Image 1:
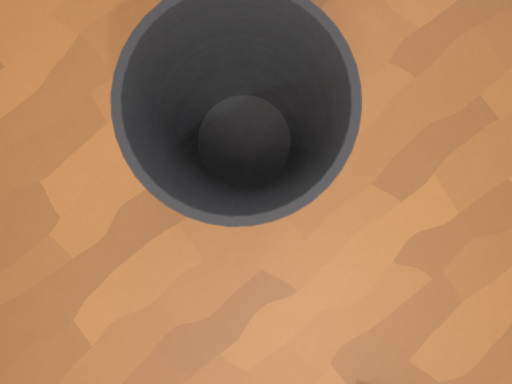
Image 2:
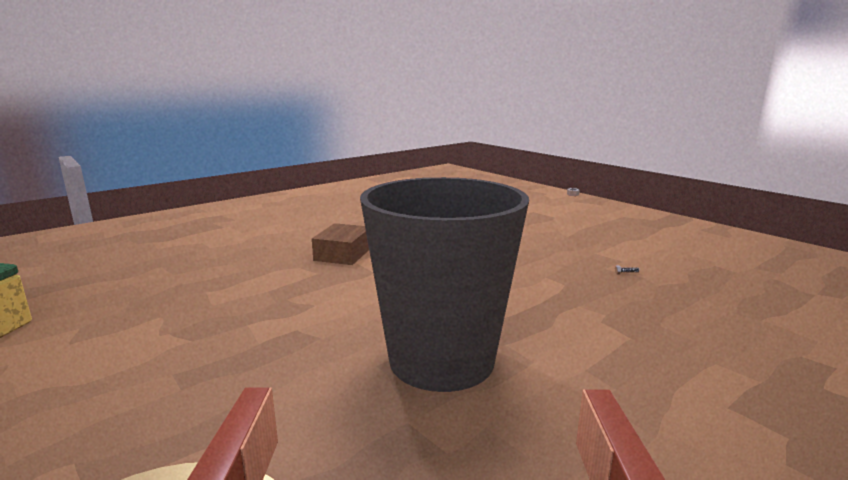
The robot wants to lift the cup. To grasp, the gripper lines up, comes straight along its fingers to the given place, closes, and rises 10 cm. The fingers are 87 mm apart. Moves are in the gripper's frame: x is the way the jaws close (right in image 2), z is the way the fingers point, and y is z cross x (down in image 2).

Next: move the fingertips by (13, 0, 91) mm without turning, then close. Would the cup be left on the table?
Yes

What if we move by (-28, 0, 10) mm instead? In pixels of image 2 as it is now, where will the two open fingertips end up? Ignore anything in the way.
(193, 393) and (478, 395)

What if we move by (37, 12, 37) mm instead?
(408, 376) and (650, 377)

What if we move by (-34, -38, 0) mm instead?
(130, 293) and (462, 295)
